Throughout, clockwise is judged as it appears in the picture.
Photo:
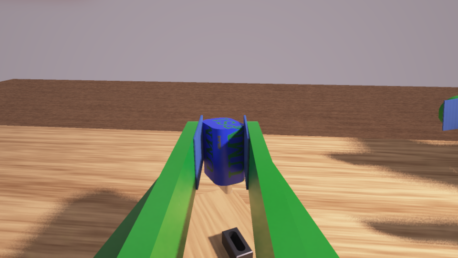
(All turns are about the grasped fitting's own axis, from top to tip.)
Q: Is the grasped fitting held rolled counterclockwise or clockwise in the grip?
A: Counterclockwise
